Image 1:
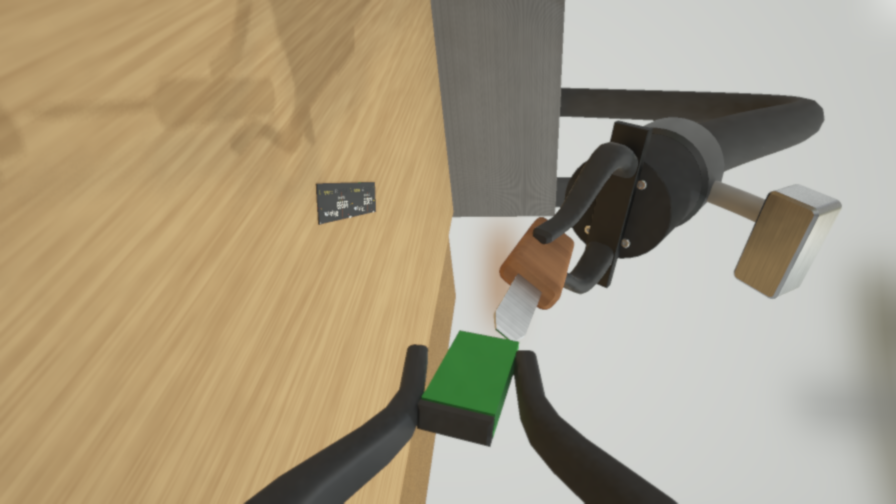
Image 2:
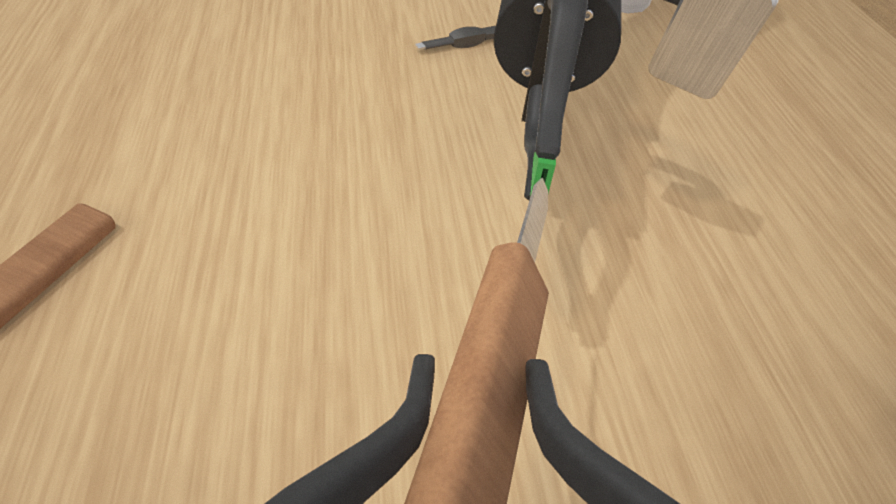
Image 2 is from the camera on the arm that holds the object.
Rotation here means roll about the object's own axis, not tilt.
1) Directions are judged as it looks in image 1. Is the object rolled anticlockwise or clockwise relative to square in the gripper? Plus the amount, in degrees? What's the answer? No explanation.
27.7° clockwise
